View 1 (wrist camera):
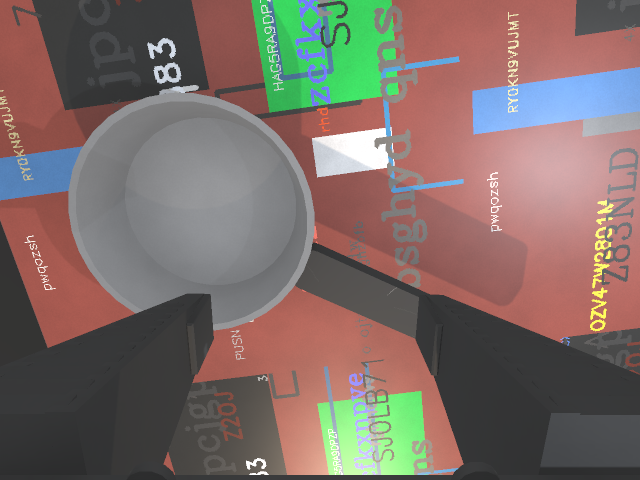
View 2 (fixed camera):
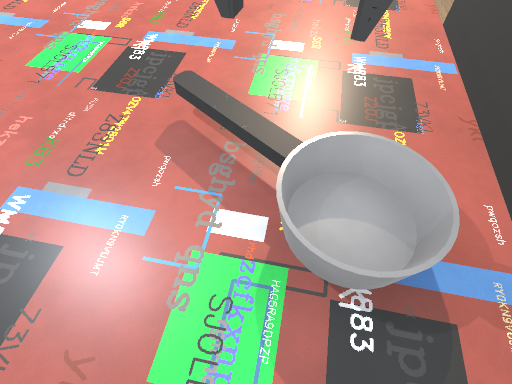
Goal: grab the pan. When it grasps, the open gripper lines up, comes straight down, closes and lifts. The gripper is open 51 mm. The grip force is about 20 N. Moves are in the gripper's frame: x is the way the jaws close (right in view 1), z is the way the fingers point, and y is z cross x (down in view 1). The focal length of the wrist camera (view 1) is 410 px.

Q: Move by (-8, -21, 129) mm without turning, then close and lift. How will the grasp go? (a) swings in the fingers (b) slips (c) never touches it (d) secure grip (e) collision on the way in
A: a
